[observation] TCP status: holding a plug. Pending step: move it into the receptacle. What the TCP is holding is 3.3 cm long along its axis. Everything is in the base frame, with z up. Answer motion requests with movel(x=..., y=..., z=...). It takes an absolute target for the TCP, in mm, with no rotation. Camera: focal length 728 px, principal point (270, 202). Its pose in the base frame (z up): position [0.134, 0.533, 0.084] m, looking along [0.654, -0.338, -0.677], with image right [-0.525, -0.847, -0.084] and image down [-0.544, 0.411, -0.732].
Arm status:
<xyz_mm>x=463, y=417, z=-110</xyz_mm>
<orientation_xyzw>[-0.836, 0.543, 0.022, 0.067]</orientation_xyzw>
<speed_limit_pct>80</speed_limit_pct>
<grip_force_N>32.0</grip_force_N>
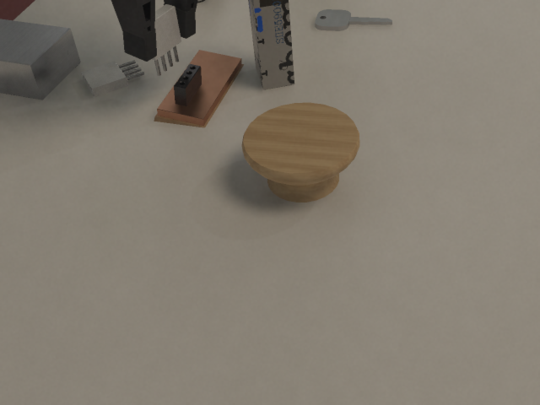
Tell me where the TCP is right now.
x=463, y=417, z=-110

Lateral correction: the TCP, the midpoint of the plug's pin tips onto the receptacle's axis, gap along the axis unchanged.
movel(x=454, y=410, z=-111)

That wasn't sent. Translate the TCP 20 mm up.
movel(x=463, y=417, z=-90)
